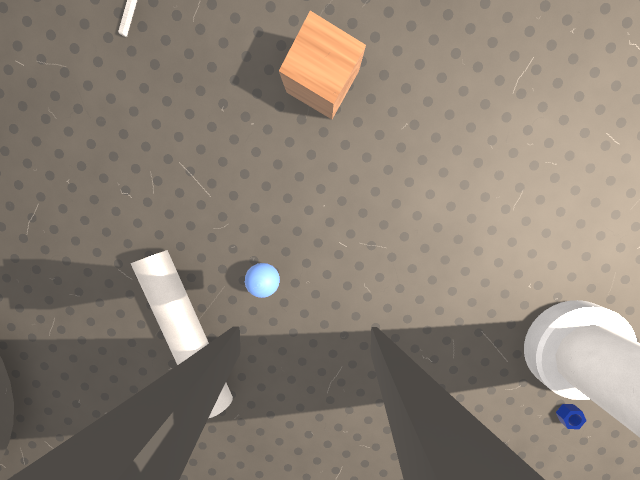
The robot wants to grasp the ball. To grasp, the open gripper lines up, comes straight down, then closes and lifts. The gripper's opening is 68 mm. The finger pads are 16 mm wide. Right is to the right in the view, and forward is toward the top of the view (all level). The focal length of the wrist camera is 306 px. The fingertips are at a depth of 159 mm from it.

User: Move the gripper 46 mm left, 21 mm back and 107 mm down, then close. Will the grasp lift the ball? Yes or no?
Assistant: No

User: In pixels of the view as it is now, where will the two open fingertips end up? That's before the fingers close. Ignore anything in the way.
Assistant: [222, 304] and [299, 304]

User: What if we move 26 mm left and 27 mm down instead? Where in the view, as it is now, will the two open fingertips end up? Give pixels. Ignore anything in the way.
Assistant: [210, 318] and [321, 318]

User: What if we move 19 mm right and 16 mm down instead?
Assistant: [280, 326] and [400, 327]
